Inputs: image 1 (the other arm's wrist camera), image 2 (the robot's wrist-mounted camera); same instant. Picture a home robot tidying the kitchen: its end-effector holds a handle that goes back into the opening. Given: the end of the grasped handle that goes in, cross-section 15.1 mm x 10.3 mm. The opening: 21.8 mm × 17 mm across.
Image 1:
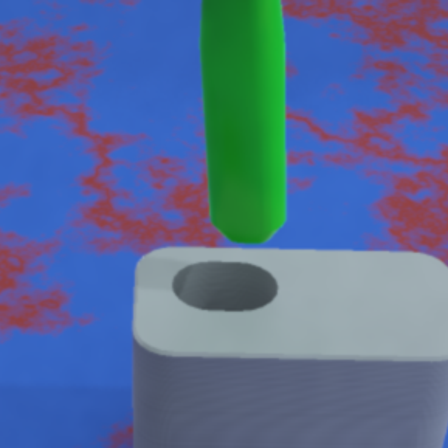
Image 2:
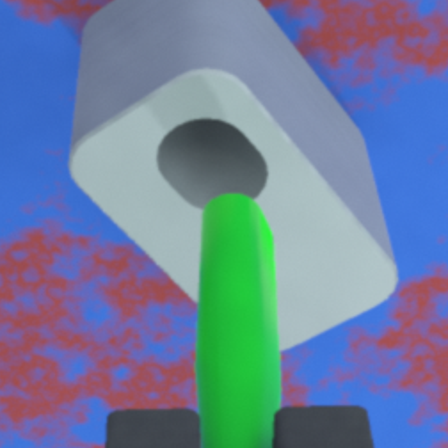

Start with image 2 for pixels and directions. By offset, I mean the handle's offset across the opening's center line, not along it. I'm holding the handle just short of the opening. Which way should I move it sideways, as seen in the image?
Left.
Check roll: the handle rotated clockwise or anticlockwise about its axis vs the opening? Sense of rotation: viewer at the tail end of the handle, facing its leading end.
Clockwise
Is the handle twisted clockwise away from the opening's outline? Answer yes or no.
Yes
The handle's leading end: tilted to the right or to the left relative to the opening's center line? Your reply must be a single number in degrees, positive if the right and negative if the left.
3
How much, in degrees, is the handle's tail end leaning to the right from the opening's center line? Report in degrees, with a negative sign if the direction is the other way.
-3
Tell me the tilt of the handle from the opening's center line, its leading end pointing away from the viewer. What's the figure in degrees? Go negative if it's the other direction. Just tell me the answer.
5
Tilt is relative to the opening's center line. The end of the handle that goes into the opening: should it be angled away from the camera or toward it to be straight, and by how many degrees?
Toward the camera, 5°
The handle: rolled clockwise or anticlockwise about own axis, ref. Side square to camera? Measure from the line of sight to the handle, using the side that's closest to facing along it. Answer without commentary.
Anticlockwise
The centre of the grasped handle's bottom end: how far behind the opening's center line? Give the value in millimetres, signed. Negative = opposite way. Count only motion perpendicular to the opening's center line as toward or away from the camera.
2.6
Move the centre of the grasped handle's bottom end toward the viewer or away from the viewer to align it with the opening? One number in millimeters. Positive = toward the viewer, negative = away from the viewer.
2.6
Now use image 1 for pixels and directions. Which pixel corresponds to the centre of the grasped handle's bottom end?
(248, 234)
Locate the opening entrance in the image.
(225, 285)
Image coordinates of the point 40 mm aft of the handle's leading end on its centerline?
(241, 38)
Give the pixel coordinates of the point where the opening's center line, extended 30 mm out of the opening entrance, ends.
(233, 152)
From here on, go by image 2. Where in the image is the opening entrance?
(212, 166)
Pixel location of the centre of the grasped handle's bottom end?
(237, 216)
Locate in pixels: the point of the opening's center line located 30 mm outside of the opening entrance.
(220, 283)
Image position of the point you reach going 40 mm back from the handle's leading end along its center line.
(238, 381)
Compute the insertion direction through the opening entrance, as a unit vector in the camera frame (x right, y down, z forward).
[0.01, -0.62, 0.78]
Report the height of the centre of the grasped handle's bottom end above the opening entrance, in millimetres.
11.0 mm
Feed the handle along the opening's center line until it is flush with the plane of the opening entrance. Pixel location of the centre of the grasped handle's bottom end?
(234, 176)
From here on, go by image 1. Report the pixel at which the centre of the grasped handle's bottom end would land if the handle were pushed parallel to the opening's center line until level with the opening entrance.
(244, 280)
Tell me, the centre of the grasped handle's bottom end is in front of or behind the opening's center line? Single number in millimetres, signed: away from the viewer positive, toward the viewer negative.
2.1
